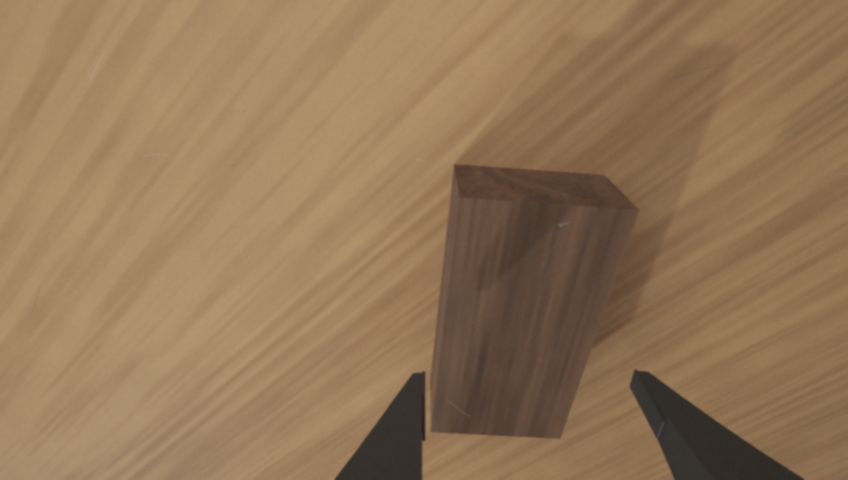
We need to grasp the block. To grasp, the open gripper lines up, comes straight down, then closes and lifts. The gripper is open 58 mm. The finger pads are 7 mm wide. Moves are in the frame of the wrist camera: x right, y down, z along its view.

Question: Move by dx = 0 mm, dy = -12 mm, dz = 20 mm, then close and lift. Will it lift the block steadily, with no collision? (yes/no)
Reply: yes

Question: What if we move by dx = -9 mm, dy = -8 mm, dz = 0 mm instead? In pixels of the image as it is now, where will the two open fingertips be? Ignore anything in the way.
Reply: (392, 352) and (598, 350)

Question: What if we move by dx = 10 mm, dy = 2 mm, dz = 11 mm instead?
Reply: (458, 374) and (647, 373)

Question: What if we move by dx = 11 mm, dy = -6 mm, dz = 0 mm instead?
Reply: (464, 357) and (670, 355)

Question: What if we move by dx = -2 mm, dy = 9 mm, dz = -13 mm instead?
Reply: (417, 429) and (646, 428)

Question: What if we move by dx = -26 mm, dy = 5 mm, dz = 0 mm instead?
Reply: (333, 397) and (539, 395)
